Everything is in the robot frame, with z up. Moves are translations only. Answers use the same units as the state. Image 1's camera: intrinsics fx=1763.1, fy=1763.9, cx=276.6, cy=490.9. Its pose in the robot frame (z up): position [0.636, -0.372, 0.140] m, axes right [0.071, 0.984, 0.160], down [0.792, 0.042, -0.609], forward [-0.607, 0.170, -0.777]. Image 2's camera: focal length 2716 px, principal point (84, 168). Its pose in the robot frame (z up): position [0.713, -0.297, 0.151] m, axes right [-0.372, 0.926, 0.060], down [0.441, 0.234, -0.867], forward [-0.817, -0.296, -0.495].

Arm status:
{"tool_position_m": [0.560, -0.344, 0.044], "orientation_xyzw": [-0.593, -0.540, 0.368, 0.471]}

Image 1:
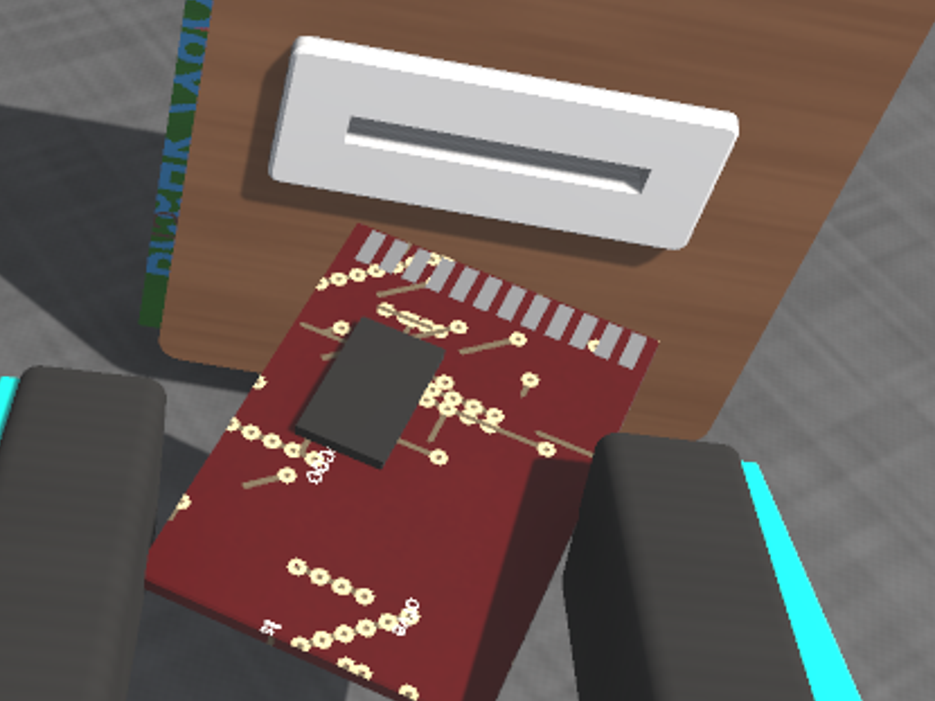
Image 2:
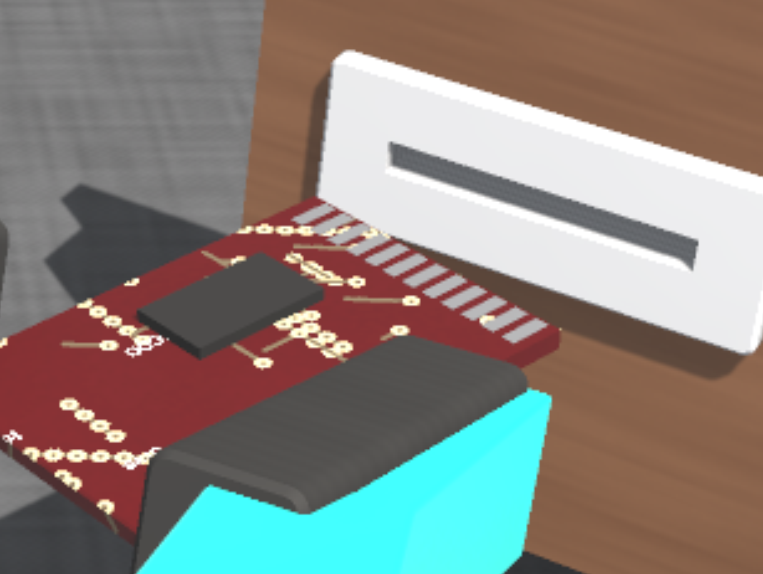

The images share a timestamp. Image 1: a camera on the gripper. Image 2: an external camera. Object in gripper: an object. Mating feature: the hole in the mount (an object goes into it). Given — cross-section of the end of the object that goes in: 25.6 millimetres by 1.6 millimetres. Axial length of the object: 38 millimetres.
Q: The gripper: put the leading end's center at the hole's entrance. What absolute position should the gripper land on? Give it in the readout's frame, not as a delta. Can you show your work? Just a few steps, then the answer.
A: Now at [0.560, -0.344, 0.044]
Move by [-0.020, 0.004, -0.004]
x: 0.560 - 0.020 = 0.540
y: -0.344 + 0.004 = -0.340
z: 0.044 - 0.004 = 0.040
Final answer: [0.540, -0.340, 0.040]
